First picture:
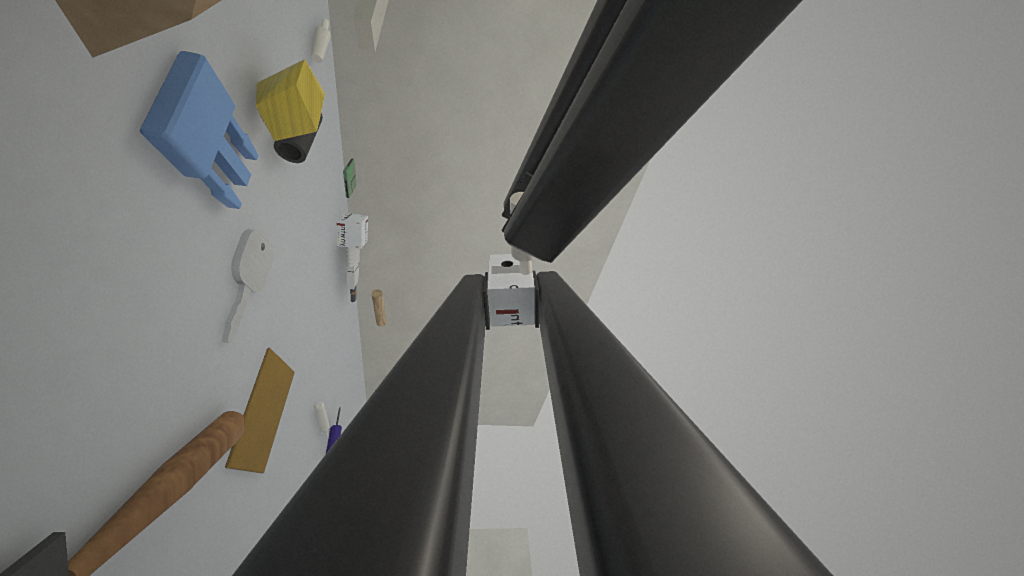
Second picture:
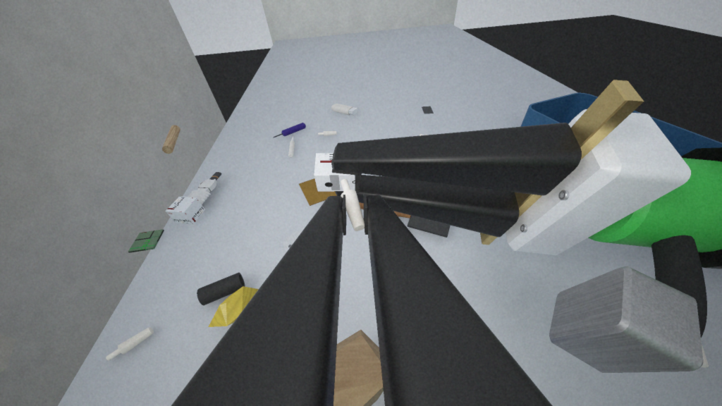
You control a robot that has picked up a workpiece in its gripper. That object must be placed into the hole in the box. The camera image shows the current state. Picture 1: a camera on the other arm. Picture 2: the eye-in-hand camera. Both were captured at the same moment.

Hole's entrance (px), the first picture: [507, 263]
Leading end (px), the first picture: [525, 270]
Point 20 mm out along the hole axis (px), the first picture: [504, 210]
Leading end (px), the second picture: [344, 181]
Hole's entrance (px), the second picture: [328, 184]
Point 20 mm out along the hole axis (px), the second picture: [327, 215]
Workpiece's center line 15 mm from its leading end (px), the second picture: [351, 204]
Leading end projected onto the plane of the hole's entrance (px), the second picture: [344, 177]
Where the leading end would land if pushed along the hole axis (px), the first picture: [525, 277]

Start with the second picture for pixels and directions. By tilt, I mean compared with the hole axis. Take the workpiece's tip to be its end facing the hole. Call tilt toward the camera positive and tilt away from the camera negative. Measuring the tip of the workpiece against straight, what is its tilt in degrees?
+2°

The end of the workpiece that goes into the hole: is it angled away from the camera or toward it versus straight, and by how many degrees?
Toward the camera, 2°

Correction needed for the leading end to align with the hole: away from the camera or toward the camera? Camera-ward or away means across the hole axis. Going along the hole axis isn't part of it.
Away

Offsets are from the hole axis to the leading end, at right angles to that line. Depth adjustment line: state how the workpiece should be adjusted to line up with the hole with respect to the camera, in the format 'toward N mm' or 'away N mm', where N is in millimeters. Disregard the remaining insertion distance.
away 6.9 mm

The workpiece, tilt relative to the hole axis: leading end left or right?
Left

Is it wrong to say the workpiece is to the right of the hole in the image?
No

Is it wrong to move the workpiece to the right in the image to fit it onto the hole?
Yes

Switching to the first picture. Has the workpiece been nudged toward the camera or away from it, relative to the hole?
Toward it
